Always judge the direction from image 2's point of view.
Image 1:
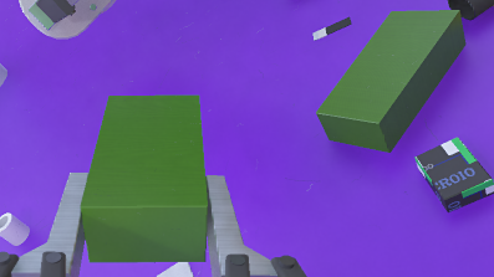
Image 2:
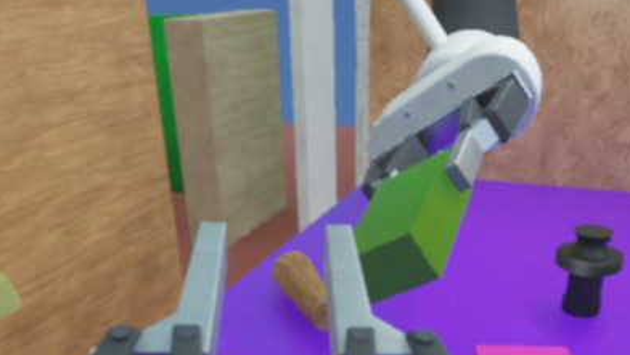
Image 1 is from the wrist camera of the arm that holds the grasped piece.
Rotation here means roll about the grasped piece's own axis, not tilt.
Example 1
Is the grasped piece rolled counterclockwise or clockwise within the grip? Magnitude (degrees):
Clockwise, 3 degrees
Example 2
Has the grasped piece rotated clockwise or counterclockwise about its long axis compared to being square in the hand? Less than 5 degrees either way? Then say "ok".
ok
